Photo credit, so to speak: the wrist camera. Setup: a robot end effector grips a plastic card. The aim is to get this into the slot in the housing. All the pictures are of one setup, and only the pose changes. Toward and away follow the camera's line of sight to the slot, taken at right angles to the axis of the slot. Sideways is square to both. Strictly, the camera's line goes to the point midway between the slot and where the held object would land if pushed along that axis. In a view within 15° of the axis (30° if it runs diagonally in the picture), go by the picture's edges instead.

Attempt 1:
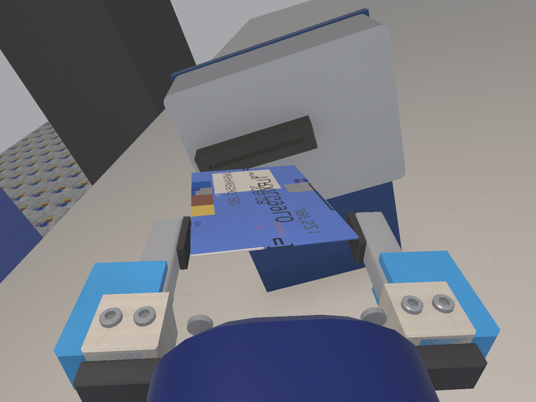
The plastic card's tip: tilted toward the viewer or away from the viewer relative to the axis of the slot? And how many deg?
12° away
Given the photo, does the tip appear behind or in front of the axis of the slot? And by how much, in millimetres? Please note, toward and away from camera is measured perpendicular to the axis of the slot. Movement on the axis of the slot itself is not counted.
0.2 mm behind
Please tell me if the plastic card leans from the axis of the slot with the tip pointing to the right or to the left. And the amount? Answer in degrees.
8° left
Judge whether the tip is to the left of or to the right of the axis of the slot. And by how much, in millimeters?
6.8 mm left
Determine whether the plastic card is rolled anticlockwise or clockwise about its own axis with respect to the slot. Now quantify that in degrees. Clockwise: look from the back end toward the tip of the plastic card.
17° clockwise
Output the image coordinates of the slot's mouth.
(256,153)

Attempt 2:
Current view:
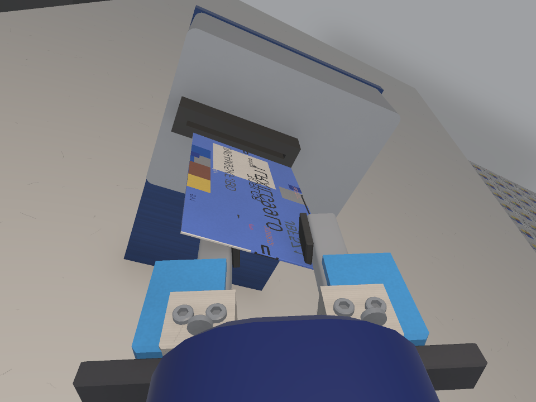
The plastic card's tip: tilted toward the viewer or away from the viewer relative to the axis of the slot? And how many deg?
6° away
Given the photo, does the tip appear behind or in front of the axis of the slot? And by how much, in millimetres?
0.5 mm behind
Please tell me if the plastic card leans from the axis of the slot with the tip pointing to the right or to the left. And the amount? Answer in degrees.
3° left
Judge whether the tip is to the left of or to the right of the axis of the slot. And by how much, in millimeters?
3.1 mm right
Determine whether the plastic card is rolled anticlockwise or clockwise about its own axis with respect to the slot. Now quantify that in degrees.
1° clockwise
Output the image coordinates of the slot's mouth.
(237,140)

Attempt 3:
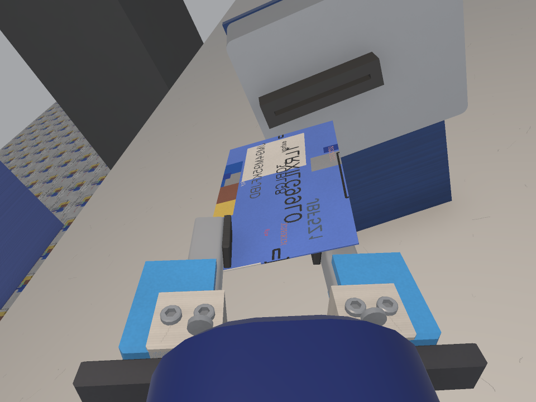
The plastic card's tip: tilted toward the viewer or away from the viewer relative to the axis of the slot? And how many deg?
3° away
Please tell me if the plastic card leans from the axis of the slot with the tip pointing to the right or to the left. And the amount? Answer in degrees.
7° right
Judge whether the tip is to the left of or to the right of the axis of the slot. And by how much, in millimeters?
27.6 mm left
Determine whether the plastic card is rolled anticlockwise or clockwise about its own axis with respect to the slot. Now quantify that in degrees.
2° clockwise
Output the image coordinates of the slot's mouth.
(321,95)

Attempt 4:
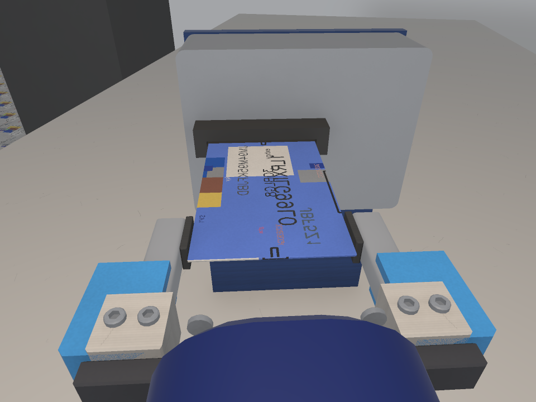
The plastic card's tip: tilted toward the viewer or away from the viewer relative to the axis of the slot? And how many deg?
0°
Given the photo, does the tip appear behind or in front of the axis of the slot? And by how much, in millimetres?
0.0 mm
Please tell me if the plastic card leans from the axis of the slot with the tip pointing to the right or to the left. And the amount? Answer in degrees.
0°
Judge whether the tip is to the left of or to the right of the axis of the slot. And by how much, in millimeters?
0.0 mm
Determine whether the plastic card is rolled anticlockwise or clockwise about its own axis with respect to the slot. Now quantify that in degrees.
0°
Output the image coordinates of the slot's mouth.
(262,142)
